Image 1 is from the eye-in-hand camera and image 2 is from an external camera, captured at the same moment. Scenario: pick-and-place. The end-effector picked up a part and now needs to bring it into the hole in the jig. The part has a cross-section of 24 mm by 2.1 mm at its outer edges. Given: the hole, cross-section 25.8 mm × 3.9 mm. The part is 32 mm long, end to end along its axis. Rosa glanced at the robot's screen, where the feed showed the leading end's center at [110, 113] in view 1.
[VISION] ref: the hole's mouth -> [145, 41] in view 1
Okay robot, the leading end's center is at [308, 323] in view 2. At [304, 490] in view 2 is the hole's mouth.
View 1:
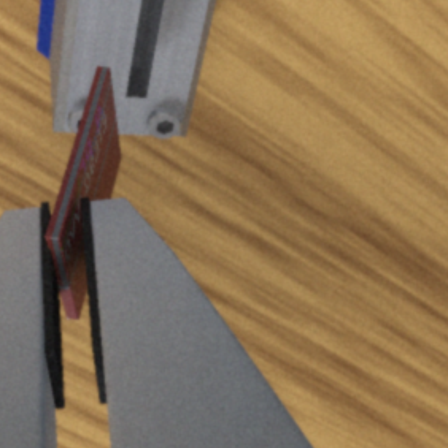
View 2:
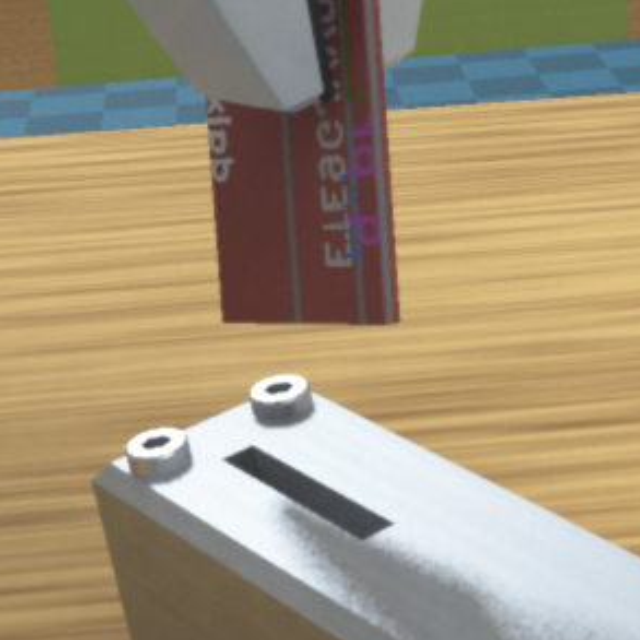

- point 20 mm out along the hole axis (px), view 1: [159, 114]
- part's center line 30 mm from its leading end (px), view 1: [66, 269]
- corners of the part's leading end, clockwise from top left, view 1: [97, 65], [110, 66], [121, 156], [110, 155]
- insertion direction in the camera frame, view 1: [-0.09, -0.62, 0.78]
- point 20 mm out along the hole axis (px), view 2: [267, 305]
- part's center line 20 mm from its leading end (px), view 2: [294, 120]
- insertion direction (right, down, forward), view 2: [0.13, 0.90, 0.41]
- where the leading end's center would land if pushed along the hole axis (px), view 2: [333, 447]
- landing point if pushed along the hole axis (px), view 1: [104, 62]
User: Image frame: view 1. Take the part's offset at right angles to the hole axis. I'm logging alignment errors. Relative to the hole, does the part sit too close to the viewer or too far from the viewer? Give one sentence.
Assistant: It sits too far from the viewer.
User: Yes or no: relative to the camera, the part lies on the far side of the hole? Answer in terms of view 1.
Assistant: Yes
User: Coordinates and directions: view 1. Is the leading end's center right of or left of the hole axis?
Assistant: left
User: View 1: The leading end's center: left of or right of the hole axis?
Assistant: left
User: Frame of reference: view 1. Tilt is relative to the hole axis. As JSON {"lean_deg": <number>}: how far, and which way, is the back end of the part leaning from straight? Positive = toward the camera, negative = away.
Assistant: {"lean_deg": -9.5}
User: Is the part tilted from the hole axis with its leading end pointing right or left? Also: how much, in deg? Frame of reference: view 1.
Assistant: right, 18.3°
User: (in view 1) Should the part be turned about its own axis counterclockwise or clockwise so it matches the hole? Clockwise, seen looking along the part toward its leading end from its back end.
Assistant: clockwise
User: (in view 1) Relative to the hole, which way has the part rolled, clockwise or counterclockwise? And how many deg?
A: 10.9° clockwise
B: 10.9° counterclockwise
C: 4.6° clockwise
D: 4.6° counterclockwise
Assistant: B
